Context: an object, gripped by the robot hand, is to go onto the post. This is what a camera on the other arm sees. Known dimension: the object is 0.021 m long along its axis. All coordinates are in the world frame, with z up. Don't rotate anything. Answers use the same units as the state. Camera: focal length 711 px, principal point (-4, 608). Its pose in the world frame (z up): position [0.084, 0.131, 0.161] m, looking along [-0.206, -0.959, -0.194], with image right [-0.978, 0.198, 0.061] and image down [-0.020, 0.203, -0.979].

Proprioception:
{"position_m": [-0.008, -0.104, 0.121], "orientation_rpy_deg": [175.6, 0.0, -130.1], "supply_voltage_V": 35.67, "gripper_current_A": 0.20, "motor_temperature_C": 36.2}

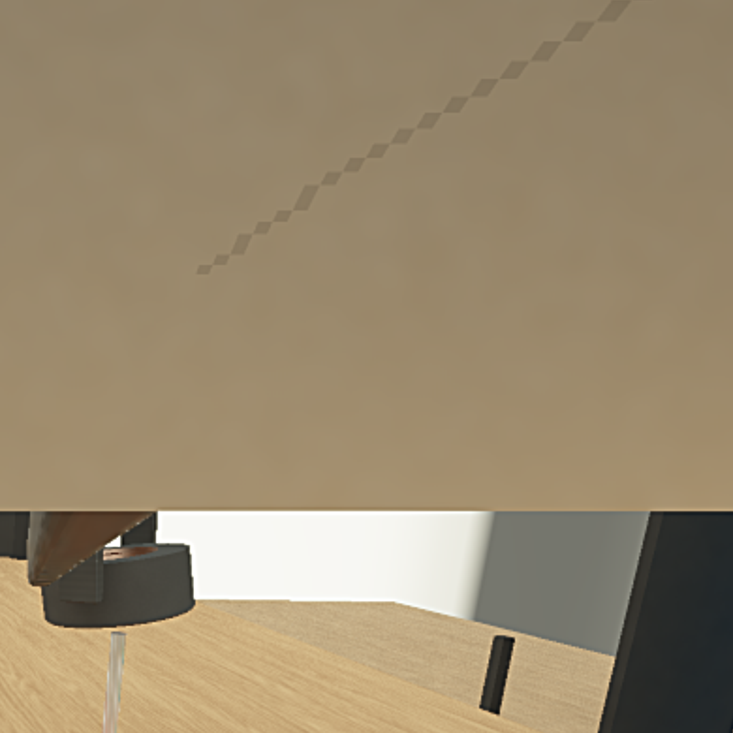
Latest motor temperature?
36.2 C
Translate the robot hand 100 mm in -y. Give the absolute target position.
[-0.008, -0.204, 0.121]
